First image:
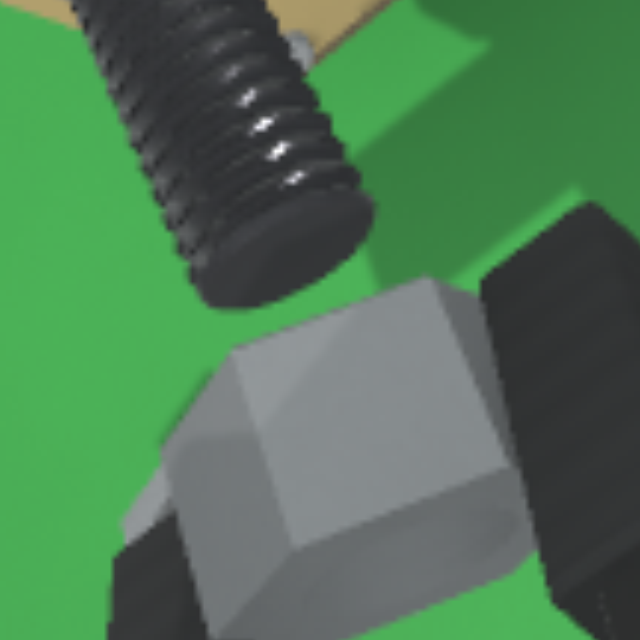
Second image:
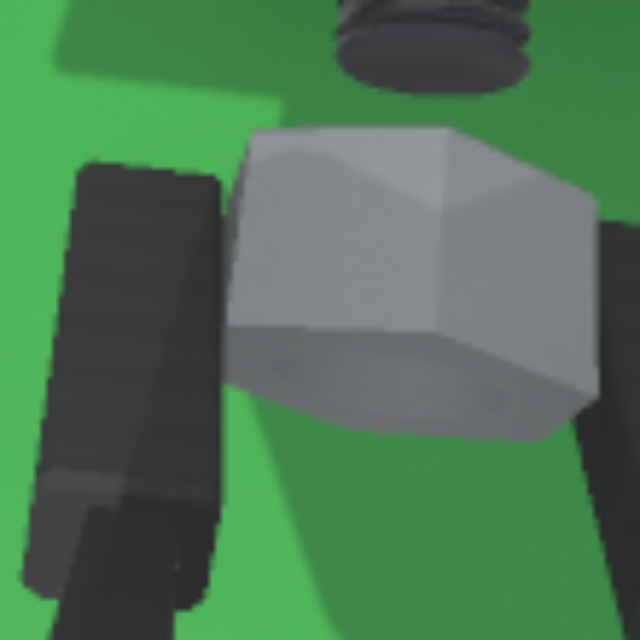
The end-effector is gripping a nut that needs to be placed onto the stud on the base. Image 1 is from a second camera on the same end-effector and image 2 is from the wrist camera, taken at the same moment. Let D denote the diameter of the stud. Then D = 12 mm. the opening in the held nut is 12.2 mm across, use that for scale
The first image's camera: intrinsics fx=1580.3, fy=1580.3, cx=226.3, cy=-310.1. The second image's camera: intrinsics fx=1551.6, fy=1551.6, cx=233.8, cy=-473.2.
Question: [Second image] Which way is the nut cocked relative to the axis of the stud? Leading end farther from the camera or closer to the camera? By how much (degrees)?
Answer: 6.0° farther
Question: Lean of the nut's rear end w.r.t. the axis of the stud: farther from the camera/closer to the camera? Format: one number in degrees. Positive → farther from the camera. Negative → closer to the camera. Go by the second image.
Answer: -6.0
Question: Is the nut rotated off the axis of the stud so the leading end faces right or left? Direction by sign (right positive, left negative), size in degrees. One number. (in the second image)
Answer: 3.1
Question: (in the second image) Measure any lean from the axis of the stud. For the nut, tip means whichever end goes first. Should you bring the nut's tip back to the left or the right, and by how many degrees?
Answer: The left, 3.1°
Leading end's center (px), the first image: [343, 376]
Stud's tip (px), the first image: [290, 258]
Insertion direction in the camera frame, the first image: [-0.41, -0.66, 0.64]
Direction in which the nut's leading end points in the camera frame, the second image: [0.15, -0.74, 0.66]
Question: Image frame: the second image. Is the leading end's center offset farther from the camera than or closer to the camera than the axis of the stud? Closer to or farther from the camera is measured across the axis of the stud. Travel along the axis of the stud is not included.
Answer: Farther
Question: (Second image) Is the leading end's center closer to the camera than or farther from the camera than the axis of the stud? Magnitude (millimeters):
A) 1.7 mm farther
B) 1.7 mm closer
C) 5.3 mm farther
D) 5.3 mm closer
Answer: A
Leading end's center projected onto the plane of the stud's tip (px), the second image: [405, 76]
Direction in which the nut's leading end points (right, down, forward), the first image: [-0.30, -0.67, 0.68]
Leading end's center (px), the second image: [403, 191]
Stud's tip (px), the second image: [432, 69]
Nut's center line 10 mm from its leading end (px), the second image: [390, 382]
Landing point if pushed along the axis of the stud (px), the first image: [293, 273]
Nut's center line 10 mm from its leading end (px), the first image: [410, 559]
